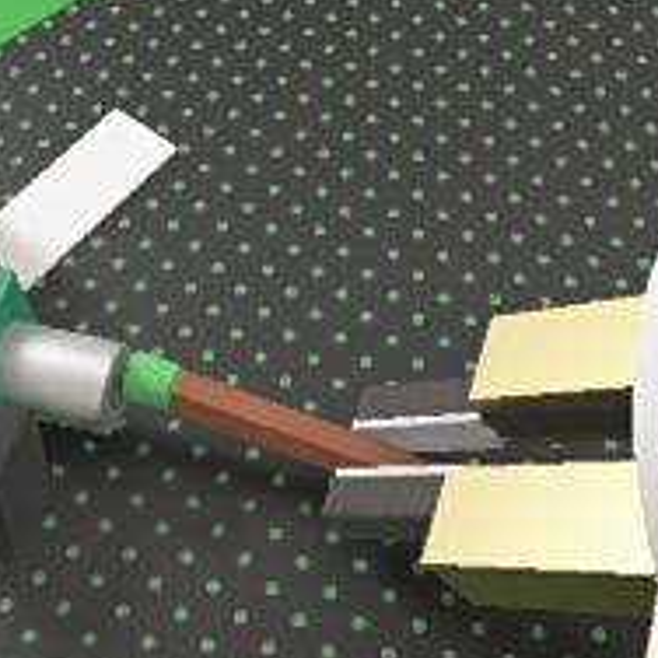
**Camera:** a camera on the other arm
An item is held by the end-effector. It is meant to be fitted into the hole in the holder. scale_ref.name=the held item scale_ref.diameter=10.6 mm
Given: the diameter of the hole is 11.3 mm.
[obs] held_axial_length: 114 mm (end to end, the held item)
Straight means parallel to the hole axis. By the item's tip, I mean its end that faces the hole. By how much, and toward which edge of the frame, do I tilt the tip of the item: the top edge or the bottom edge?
7.7° toward the bottom edge
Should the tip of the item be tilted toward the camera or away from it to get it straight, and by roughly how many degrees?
Away from the camera, 5.2°
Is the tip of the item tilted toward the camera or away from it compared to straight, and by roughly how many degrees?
Toward the camera, 5.2°
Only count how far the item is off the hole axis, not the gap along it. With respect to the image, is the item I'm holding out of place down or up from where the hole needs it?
up
